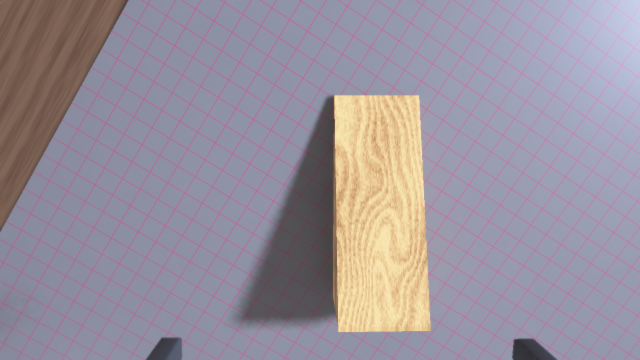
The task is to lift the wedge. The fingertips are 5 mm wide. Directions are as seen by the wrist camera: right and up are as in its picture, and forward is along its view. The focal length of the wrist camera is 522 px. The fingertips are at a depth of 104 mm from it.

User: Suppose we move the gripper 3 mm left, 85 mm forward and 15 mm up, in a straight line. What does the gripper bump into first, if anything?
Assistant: Nothing

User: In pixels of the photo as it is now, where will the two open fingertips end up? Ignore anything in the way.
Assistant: [236, 229] and [419, 231]

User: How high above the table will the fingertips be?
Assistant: 62 mm
